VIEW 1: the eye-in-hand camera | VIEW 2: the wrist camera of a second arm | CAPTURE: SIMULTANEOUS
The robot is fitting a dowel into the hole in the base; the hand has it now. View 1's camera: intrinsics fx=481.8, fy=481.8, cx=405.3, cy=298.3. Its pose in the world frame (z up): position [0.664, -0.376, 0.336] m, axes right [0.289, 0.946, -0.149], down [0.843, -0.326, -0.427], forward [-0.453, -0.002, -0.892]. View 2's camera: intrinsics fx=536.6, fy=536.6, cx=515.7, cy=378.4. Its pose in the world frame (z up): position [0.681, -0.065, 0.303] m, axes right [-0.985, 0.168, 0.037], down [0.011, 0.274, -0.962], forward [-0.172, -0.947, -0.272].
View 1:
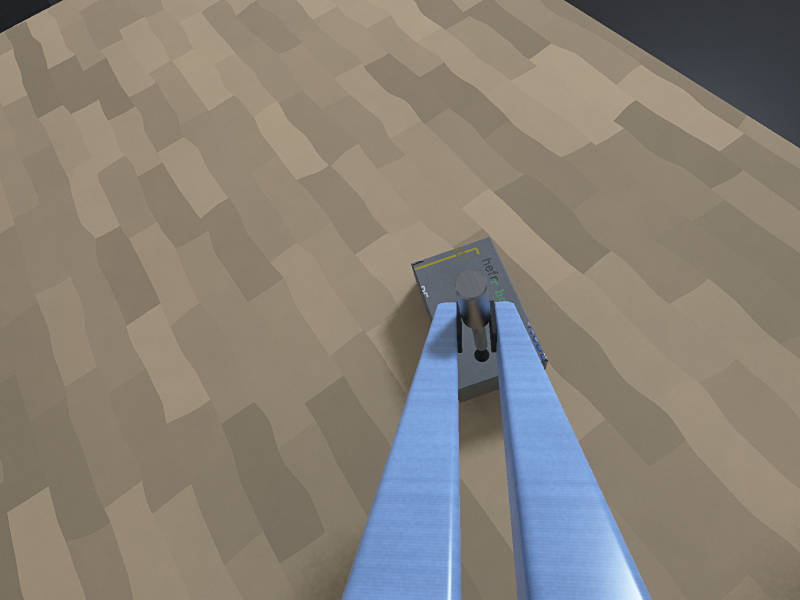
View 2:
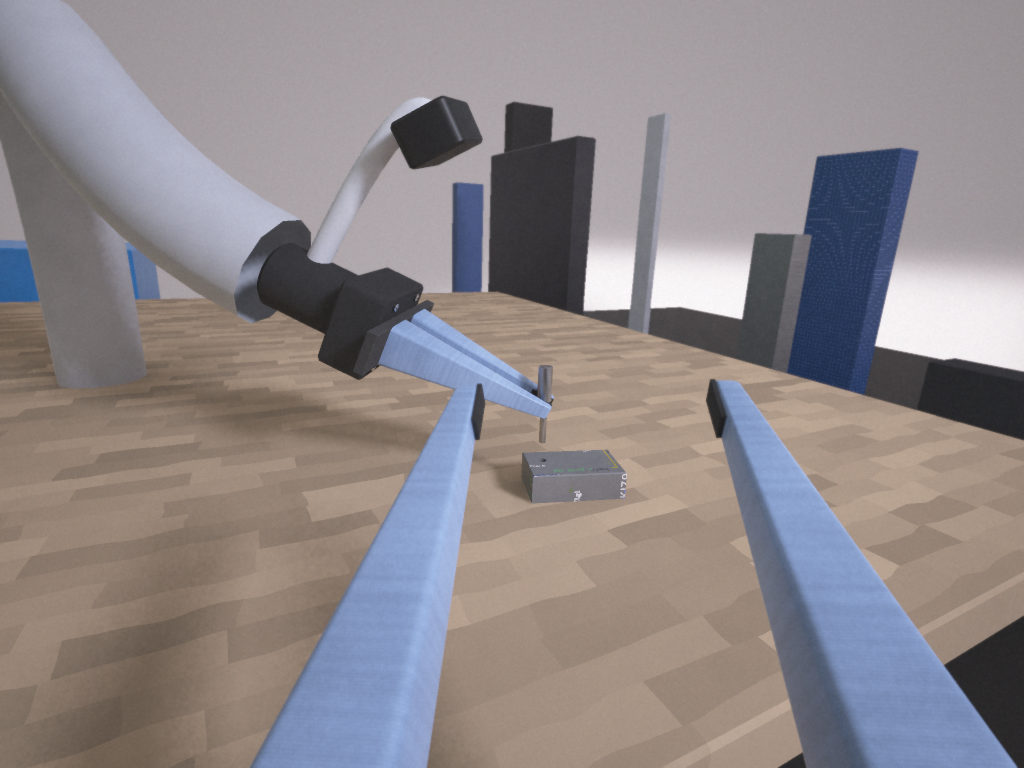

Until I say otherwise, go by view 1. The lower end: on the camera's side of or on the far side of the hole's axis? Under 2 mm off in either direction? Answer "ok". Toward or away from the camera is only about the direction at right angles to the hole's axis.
ok
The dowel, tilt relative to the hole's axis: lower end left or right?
right
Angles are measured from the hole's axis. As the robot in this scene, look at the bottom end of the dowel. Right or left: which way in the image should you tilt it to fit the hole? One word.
left
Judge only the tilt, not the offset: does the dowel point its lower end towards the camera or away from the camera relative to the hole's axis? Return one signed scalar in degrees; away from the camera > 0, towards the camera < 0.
1
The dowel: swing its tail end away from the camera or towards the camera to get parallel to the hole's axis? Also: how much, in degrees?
away, 1 degree
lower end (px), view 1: (481, 344)
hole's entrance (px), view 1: (481, 354)
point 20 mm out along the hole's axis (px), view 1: (481, 334)
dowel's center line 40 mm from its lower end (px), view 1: (472, 295)
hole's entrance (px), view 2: (541, 460)
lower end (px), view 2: (542, 442)
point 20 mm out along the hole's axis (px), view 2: (543, 429)
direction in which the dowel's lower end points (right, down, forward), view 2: [-0.04, 0.97, 0.22]
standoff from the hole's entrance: 11.8 mm
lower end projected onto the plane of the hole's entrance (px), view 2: (541, 460)
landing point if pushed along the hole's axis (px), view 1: (481, 356)
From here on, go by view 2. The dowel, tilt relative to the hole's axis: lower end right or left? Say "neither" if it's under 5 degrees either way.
neither
